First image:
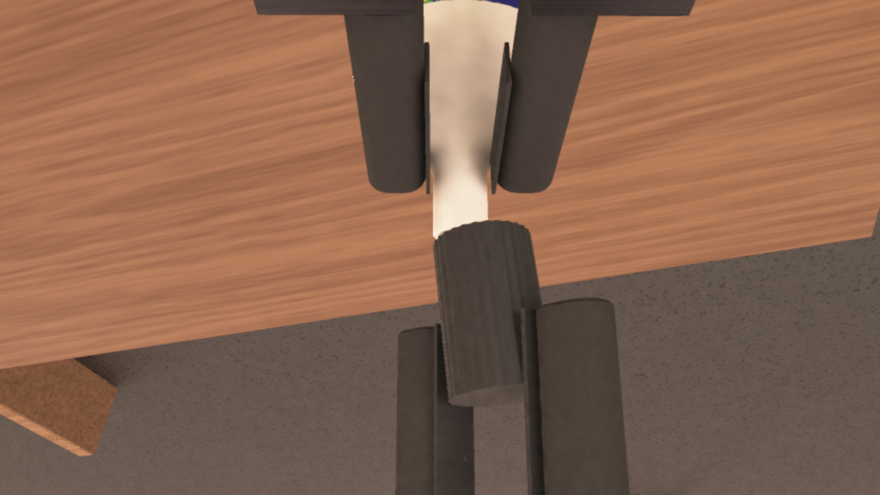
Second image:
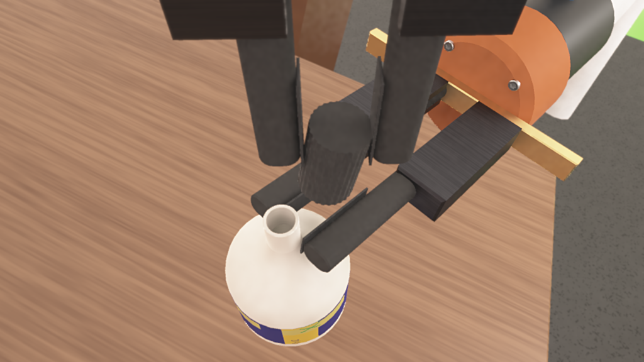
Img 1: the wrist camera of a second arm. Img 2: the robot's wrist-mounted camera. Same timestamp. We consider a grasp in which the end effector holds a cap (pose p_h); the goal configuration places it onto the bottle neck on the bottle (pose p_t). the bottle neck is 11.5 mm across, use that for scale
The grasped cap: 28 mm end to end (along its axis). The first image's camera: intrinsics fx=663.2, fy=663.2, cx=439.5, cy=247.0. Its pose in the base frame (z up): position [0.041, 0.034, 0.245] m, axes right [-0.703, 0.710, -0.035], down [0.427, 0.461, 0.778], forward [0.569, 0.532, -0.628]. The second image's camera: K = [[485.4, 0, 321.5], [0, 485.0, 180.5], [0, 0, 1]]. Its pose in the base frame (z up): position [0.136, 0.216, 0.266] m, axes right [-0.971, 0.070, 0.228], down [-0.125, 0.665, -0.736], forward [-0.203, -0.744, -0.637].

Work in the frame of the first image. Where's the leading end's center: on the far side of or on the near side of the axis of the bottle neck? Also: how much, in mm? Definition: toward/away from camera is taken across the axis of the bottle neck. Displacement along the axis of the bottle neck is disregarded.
17 mm to the near side
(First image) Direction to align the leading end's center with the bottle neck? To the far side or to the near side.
far side
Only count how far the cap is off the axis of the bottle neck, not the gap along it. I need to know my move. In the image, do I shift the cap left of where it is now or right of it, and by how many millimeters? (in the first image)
Left of it, 4 mm
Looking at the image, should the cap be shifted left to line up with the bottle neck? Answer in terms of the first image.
Yes
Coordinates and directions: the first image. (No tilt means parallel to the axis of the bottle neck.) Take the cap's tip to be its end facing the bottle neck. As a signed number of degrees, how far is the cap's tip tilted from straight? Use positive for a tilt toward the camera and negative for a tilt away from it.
-6°
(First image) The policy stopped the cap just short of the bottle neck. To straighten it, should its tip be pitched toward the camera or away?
Its tip should be pitched toward the camera.
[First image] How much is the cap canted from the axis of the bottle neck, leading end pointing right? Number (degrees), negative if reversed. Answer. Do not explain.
-6
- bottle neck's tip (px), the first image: [460, 235]
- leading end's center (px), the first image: [481, 241]
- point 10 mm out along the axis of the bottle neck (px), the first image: [461, 282]
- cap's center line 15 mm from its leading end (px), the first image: [492, 321]
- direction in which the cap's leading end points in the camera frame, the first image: [-0.10, -0.91, 0.39]
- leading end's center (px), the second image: [325, 181]
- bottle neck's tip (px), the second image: [280, 220]
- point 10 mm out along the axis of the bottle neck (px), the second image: [278, 205]
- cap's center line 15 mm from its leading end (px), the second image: [333, 153]
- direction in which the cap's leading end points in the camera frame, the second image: [-0.14, 0.53, 0.84]
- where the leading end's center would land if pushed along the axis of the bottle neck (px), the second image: [325, 191]
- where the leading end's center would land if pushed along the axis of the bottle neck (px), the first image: [480, 206]
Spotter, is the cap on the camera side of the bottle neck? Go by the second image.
No
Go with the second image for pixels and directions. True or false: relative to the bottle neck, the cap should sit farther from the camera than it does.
False
